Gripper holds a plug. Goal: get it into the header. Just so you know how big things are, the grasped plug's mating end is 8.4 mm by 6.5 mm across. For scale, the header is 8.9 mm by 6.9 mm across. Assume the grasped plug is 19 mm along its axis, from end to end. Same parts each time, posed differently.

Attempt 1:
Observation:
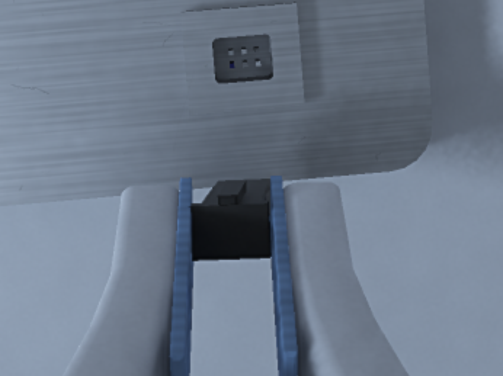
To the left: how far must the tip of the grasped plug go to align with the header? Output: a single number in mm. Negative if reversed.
0.3
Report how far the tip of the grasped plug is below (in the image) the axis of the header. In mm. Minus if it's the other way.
20.0
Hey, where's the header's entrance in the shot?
(242, 59)

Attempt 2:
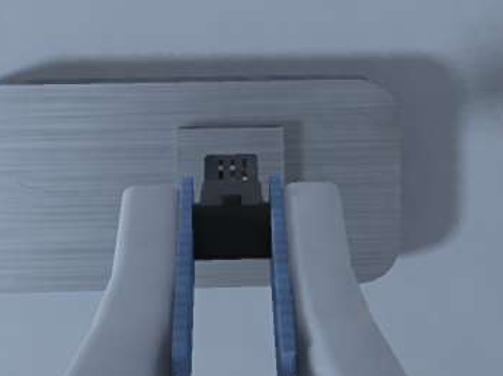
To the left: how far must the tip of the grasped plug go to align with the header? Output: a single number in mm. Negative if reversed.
0.0
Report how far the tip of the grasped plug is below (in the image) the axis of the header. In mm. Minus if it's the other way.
0.0
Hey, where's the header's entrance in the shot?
(231, 175)

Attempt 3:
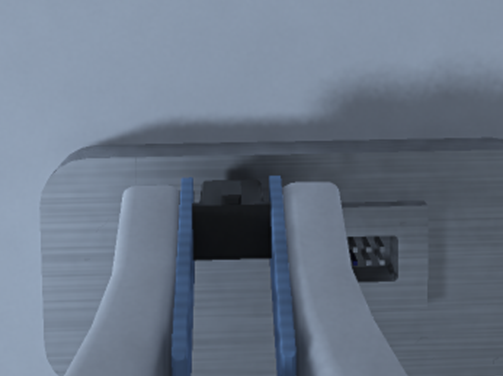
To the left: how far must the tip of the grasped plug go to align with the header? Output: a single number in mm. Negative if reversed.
-17.0
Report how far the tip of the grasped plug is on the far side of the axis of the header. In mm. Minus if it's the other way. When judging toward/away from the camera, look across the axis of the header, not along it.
-13.7
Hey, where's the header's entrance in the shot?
(368, 259)

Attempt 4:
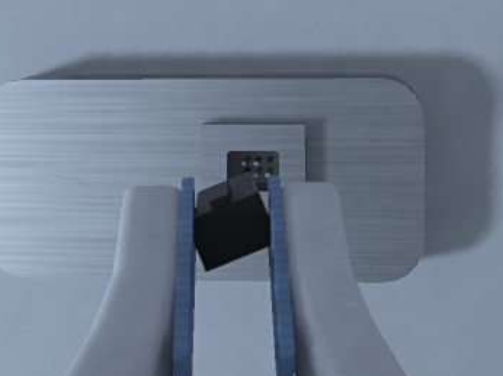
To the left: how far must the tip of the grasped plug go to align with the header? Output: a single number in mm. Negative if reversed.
0.0
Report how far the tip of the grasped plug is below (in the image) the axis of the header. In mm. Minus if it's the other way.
0.0
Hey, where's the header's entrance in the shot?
(253, 171)

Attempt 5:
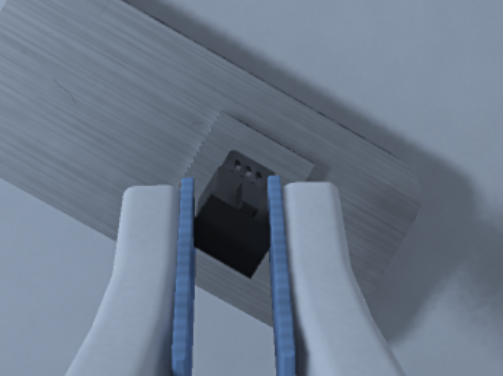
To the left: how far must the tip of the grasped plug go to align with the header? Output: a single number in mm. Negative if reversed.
-2.3
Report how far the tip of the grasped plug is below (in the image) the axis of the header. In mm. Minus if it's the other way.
-0.6
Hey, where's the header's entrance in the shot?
(244, 179)

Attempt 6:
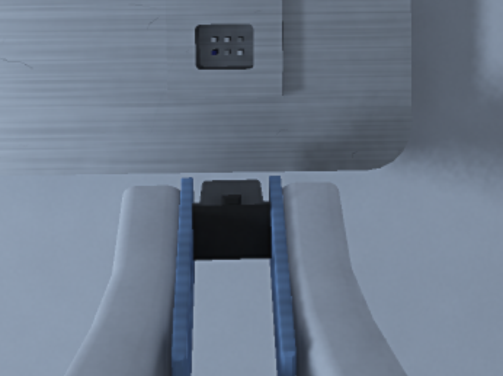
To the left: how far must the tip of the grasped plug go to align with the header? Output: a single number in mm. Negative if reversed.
1.5
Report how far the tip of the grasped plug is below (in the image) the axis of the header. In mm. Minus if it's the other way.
21.9
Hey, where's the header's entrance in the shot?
(224, 46)

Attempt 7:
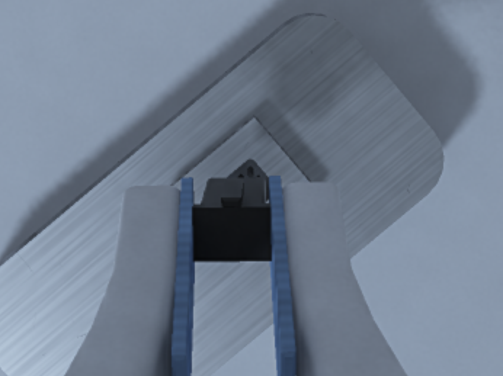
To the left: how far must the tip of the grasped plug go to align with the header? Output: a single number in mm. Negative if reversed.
-0.9
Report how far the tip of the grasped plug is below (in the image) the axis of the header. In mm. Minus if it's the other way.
-1.2
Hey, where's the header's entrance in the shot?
(243, 192)

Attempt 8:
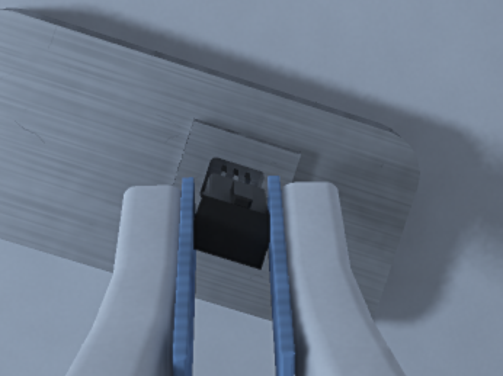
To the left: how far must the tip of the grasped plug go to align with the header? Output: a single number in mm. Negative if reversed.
-0.1
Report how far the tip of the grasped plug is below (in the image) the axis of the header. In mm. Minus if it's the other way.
0.0
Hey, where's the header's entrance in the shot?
(232, 185)
